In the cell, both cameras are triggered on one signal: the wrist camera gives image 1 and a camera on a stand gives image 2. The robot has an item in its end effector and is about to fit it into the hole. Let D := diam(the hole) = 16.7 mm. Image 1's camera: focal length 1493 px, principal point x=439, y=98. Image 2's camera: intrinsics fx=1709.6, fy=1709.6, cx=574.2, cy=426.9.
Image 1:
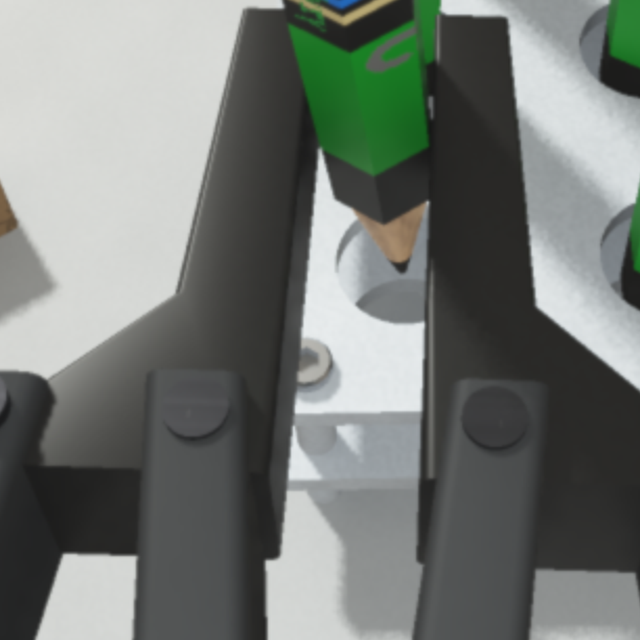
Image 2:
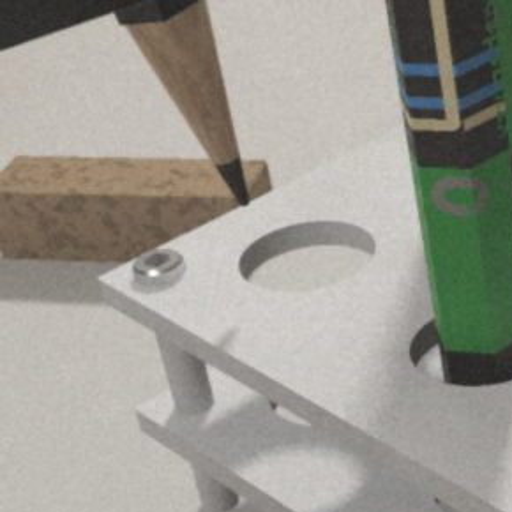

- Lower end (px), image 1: x=402, y=269
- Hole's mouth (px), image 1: x=405, y=261
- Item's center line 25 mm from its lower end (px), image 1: x=385, y=176
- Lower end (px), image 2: x=245, y=204
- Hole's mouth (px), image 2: x=307, y=255
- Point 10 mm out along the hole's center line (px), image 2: x=292, y=181
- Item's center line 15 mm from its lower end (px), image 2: x=198, y=91
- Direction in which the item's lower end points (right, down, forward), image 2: [0.22, 0.74, 0.63]
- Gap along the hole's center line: 10 mm
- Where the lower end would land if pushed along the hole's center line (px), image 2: x=261, y=277
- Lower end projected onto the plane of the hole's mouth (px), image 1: x=403, y=311
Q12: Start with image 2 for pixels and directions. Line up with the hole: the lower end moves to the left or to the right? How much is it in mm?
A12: 6 mm right
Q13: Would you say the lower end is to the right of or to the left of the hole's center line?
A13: Left
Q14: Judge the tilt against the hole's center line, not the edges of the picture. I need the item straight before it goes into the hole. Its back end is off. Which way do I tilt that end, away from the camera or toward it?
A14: Away from the camera.
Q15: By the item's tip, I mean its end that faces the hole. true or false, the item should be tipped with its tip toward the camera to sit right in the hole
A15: true
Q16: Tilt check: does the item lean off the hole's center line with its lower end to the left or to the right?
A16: Right
